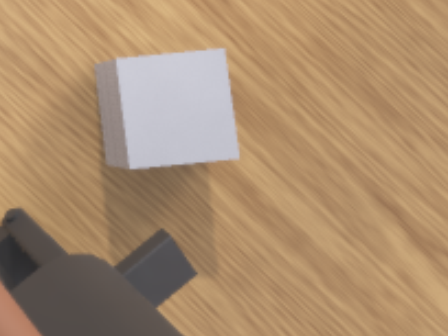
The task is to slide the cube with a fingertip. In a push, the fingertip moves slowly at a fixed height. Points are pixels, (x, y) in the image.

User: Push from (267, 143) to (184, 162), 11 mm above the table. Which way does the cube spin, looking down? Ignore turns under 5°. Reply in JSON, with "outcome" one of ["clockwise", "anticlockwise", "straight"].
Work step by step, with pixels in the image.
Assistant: In the image, it goes mostly left.
The center of mass is at (163, 108). Projected to the push's height, it's at (157, 109).
The push's line passes below the center of mass.
Pushing left, below the center of mass, turns it clockwise.
Answer: {"outcome": "clockwise"}
